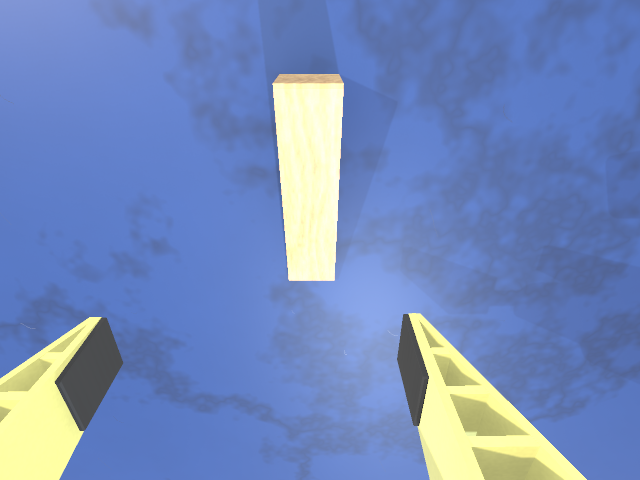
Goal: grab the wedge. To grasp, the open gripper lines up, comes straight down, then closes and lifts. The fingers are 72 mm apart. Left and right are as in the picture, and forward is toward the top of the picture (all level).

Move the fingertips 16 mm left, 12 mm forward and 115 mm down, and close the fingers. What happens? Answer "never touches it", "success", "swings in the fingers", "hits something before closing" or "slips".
hits something before closing
